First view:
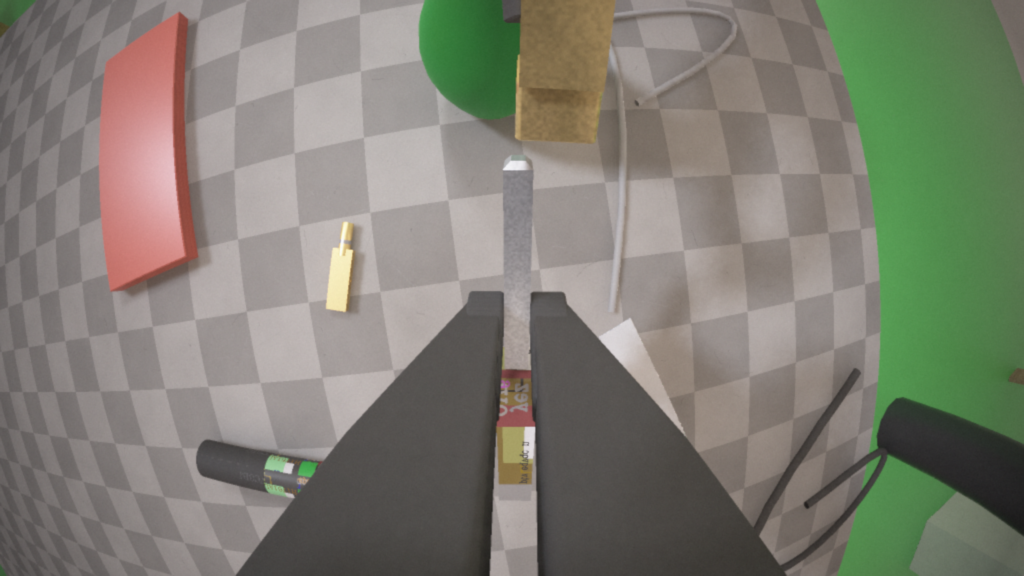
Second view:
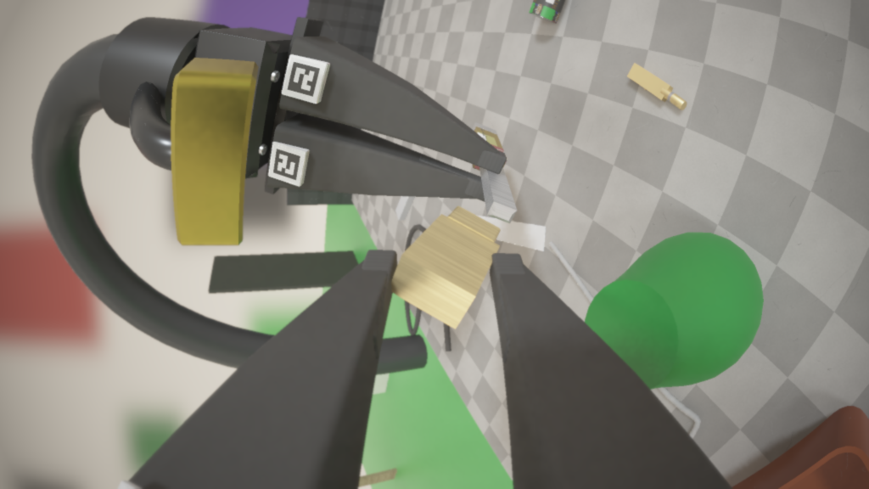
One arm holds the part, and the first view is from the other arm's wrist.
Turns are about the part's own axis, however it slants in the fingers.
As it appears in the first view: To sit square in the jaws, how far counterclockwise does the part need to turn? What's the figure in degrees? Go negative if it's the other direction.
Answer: 20.9

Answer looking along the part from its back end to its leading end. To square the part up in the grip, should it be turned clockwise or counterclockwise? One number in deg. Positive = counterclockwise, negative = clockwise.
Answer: 20.9

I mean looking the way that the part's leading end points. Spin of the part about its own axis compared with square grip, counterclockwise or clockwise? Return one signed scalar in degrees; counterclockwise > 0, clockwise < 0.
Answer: -20.9

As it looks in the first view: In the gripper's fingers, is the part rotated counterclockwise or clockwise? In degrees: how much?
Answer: 20.9° clockwise
